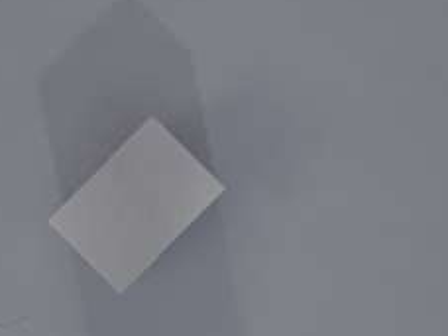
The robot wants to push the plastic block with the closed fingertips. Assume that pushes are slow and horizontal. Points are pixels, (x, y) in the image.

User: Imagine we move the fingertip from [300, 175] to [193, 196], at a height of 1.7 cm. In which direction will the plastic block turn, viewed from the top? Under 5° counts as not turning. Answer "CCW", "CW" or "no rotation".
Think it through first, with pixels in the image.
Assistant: In the image, it goes mostly left.
The center of mass is at [139, 206].
The push's line passes through the center of mass.
Pushing left, through the center of mass, slides it with almost no turn.
Answer: no rotation
